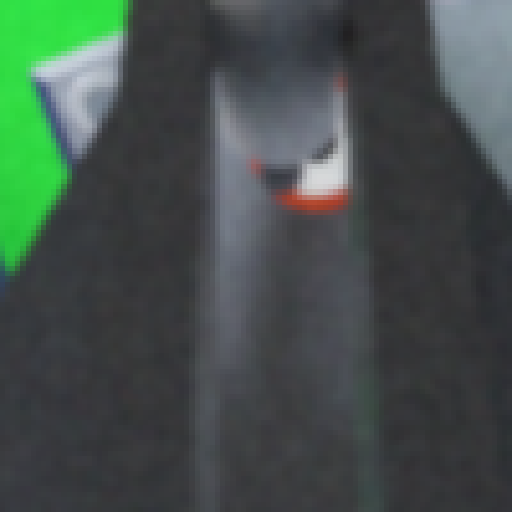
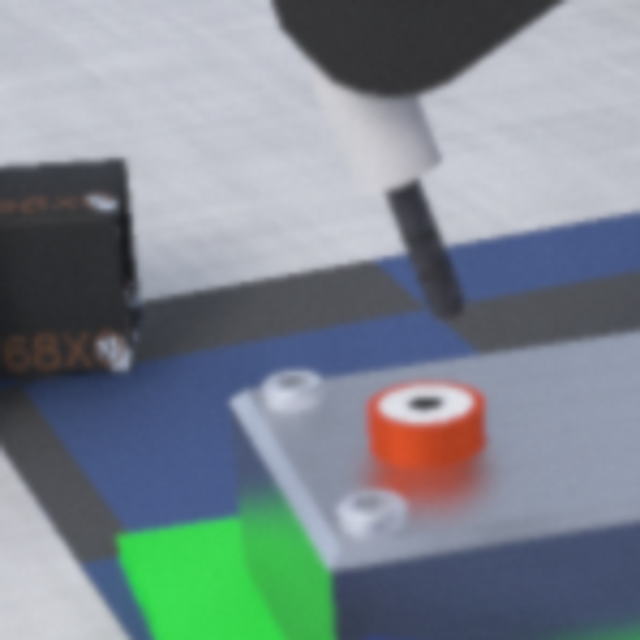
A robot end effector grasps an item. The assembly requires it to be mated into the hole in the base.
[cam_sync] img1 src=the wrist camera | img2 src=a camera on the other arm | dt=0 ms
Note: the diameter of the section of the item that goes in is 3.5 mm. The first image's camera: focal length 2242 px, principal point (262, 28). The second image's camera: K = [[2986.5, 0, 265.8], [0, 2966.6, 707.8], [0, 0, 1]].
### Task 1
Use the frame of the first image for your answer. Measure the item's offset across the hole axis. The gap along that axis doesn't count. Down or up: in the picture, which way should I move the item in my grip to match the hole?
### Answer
up
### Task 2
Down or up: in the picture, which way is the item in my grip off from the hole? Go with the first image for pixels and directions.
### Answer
down
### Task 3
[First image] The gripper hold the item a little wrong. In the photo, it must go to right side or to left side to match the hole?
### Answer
Right side
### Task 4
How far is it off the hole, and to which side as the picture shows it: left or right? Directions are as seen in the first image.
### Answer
2.1 mm to the left
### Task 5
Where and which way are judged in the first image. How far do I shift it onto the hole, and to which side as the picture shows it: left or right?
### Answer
2.1 mm to the right
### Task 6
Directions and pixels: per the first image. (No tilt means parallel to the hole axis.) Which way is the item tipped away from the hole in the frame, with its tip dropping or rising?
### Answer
dropping
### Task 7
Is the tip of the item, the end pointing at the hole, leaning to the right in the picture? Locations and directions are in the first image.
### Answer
No
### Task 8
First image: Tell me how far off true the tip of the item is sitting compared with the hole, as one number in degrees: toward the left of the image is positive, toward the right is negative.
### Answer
4°
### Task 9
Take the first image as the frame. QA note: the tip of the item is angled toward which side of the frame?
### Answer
Left
